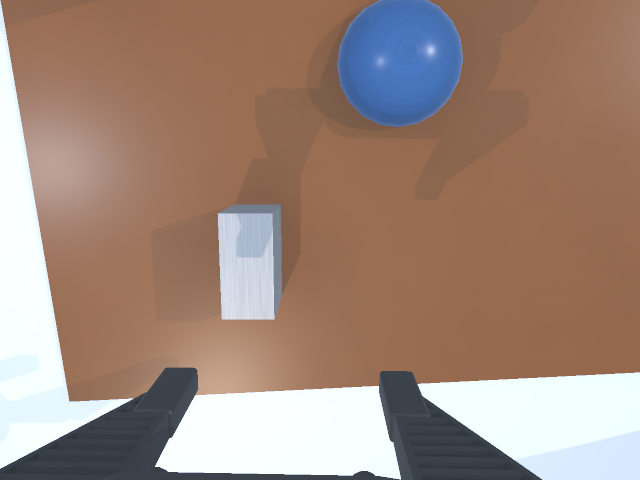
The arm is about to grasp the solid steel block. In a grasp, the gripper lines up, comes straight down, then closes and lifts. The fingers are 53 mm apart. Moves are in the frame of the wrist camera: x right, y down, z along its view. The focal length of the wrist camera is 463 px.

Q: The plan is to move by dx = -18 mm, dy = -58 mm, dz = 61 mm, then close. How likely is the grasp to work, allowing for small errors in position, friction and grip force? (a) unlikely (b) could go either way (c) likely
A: b

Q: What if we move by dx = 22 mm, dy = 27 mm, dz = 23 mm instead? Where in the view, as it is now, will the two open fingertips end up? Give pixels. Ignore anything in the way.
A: [278, 438] and [433, 441]

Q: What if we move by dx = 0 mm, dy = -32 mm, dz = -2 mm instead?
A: [196, 272] and [379, 274]

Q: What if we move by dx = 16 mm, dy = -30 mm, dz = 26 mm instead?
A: [264, 271] and [415, 273]

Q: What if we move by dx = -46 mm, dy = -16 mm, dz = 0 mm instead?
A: [41, 323] and [221, 326]

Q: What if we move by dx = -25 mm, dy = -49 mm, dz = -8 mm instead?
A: [99, 211] and [290, 214]

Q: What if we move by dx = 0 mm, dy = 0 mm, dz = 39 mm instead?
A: [225, 348] and [365, 350]

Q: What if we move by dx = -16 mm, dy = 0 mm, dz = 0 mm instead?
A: [145, 379] and [325, 382]
